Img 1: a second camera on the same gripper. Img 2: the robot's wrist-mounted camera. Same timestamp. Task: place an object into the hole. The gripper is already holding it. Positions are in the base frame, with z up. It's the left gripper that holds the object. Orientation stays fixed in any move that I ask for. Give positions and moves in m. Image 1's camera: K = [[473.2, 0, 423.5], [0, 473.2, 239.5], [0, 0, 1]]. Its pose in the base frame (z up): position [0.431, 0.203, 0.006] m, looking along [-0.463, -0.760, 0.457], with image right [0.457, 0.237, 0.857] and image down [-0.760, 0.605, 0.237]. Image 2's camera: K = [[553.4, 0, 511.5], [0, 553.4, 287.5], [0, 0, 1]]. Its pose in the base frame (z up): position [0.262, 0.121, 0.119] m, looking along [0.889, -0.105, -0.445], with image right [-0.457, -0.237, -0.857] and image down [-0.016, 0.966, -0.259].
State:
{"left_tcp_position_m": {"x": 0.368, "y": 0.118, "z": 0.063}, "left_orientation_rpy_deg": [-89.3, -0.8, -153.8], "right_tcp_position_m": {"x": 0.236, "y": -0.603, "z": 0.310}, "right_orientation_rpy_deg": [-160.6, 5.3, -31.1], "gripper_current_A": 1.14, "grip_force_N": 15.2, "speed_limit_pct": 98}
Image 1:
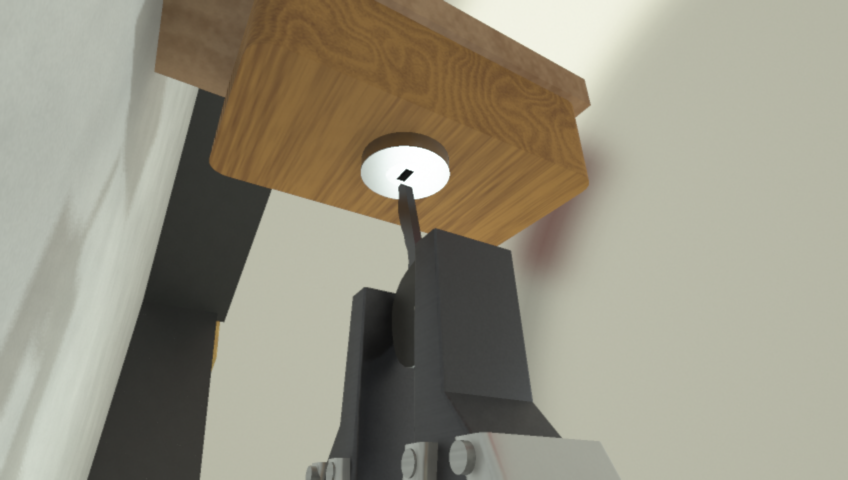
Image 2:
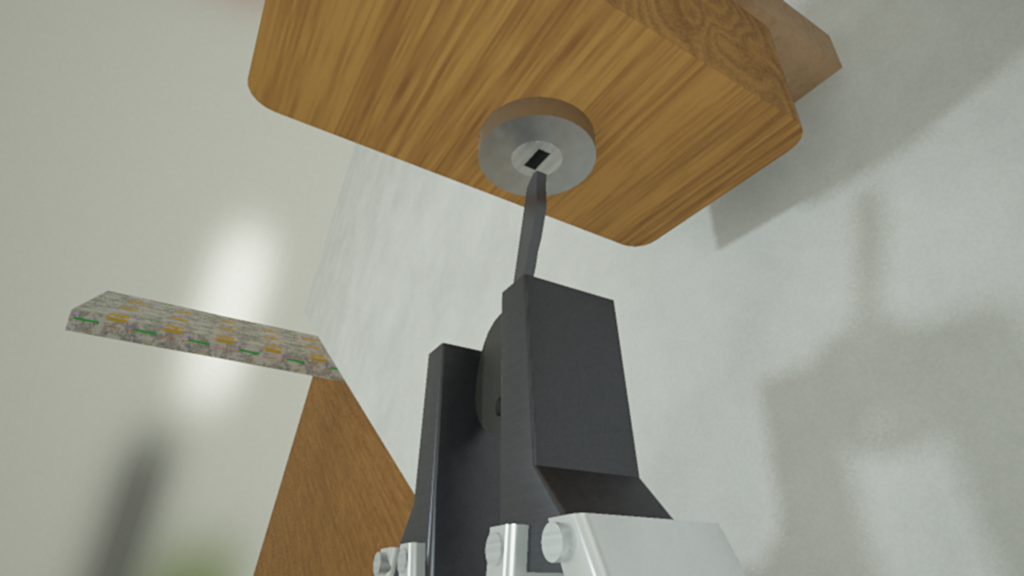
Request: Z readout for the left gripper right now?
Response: 0.063

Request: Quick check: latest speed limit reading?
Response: 98%

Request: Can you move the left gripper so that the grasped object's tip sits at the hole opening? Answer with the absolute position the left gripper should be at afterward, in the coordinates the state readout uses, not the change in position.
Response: {"x": 0.370, "y": 0.114, "z": 0.064}
